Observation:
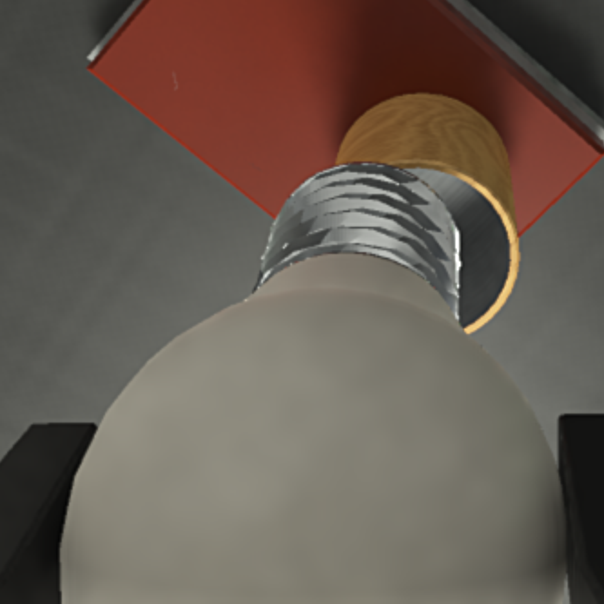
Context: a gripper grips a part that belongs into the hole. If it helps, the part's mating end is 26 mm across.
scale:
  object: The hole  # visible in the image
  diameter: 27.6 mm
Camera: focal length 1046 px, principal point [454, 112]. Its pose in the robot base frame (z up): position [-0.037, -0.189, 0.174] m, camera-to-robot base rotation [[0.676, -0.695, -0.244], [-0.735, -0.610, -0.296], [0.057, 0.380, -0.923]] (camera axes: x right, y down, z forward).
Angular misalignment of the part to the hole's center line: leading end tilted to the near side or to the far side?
Near side
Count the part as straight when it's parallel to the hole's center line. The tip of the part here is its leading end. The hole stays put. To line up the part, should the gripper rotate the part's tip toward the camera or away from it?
Rotate the tip 3° away from the camera.
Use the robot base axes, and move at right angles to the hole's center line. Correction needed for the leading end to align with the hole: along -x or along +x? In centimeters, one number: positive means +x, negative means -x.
0.09
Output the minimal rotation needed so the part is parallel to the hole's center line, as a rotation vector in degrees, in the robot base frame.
[-3, 2, 0]
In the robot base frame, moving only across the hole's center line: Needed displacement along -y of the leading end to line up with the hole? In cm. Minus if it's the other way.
0.81
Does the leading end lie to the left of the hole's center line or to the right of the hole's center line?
Left
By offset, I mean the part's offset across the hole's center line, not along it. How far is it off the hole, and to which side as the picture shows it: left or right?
7.2 mm to the left
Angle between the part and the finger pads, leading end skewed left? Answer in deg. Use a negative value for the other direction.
1
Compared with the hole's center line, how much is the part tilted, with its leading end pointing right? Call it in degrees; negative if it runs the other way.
-1
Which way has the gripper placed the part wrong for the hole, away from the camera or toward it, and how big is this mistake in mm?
Toward the camera, 3.8 mm.
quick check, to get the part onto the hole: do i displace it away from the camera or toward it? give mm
away from the camera, 3.8 mm
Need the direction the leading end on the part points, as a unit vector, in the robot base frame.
[0.03, -0.04, -1.00]
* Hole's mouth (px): [415, 256]
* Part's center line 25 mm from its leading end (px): [350, 346]
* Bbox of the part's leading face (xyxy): [281, 164, 450, 313]
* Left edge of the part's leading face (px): [281, 230]
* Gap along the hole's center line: 0.48 cm
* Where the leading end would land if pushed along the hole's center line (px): [369, 226]
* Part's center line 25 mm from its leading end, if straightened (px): [347, 336]
